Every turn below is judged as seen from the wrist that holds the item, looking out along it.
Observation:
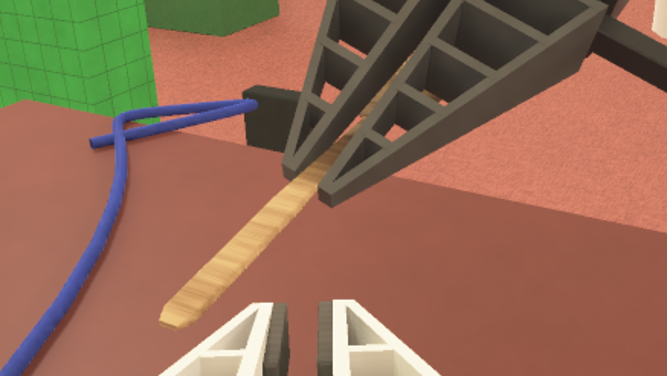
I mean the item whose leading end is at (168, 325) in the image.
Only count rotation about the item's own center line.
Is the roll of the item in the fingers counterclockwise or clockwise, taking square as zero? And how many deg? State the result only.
clockwise, 18.4°
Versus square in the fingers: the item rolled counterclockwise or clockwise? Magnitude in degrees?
clockwise, 18.4°
